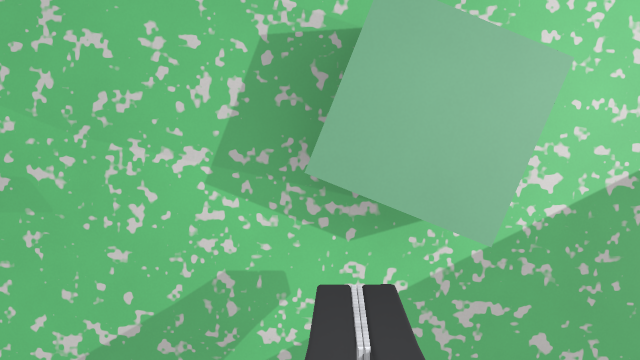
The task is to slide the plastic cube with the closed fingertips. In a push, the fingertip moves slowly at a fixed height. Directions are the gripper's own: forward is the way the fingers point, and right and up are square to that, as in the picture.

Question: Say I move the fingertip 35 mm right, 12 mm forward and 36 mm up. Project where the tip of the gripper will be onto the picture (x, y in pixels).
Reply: [480, 166]

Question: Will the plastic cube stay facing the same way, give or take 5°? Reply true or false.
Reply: false
